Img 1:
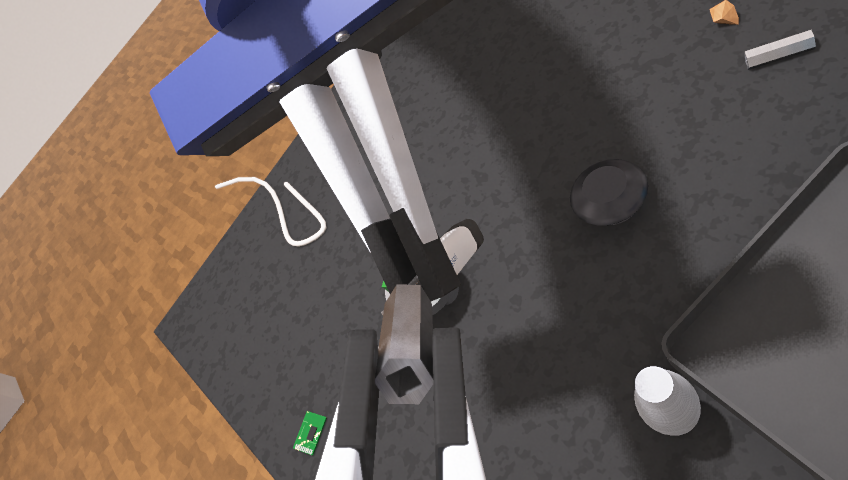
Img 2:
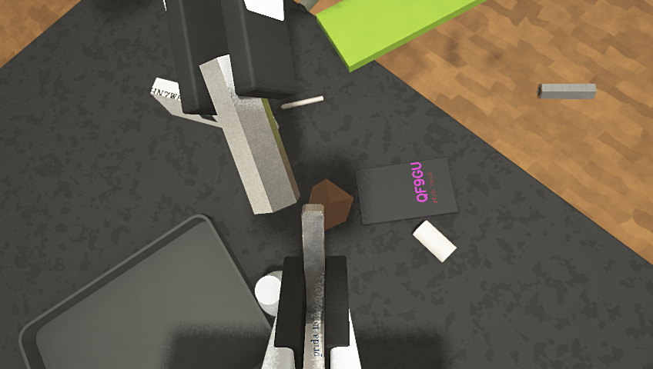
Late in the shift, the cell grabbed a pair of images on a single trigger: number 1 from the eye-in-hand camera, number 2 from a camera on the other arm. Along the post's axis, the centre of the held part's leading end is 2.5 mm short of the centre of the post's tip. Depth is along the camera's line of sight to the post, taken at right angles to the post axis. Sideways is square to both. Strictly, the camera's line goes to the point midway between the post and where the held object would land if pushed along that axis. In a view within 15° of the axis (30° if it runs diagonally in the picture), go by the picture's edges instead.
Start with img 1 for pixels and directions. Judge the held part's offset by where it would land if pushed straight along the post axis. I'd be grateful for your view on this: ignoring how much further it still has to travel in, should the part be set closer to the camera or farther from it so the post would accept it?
farther
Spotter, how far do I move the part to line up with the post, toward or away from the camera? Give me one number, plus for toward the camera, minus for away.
-10.1 mm
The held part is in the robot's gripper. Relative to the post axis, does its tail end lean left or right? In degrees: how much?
16° right
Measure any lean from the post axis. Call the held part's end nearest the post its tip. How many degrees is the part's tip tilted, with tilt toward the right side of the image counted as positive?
-16°
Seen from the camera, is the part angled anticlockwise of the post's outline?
No
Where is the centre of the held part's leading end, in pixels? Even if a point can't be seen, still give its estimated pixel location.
(408, 303)
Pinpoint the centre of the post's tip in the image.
(392, 318)
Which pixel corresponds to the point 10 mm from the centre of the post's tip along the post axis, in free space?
(379, 332)
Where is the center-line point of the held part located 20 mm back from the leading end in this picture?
(406, 335)
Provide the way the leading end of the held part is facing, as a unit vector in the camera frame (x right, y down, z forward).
[0.00, -0.33, 0.94]
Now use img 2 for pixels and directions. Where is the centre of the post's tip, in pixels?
(312, 207)
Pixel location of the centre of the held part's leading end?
(278, 205)
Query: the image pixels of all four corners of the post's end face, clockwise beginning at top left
(304, 203), (321, 203), (321, 211), (303, 211)
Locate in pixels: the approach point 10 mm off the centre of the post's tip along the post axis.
(311, 176)
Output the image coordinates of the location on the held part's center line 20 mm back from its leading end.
(254, 138)
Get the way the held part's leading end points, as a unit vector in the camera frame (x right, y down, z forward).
[0.30, 0.93, 0.22]
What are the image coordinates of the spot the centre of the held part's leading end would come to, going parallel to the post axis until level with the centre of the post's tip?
(278, 212)
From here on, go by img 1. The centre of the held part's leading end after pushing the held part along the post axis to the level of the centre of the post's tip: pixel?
(411, 299)
